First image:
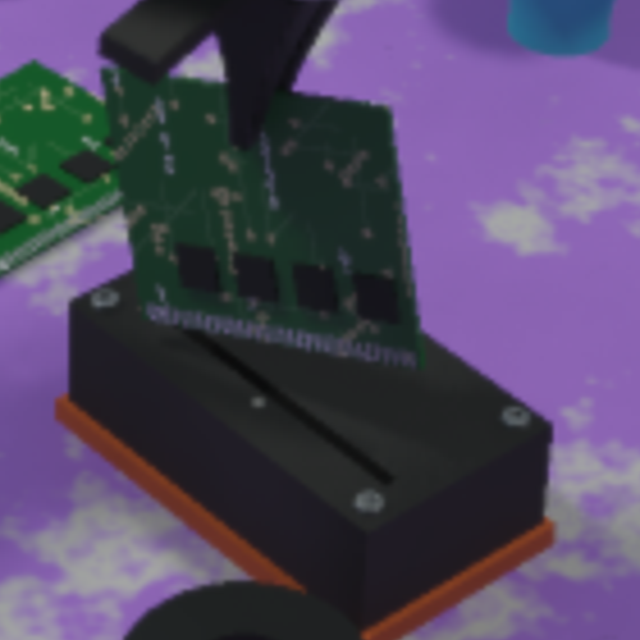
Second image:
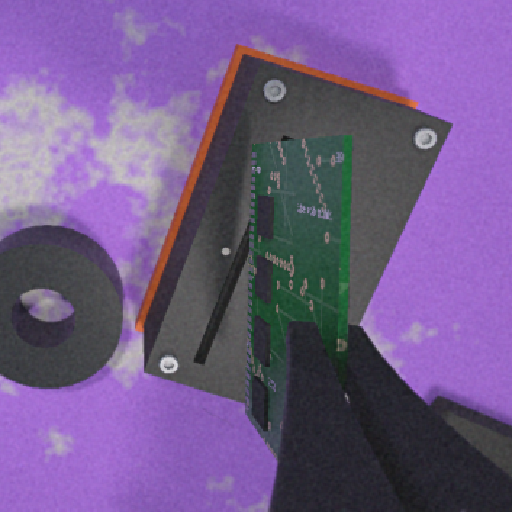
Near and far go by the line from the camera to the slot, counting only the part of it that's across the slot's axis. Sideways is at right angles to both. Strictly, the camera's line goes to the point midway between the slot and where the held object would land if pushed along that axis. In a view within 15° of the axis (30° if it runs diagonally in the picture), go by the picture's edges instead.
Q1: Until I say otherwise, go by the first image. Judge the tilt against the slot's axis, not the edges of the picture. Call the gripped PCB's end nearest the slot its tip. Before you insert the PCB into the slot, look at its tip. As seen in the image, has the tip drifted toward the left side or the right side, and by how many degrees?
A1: The right side, 9.9 degrees
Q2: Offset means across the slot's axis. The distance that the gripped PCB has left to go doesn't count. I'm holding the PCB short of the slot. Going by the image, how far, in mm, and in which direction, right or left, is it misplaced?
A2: 0.6 mm, right
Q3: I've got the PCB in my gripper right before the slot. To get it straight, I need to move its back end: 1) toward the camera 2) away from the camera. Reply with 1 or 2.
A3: 1
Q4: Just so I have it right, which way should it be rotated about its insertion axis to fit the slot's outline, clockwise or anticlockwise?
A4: Clockwise
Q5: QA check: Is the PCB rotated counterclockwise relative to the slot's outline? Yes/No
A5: Yes
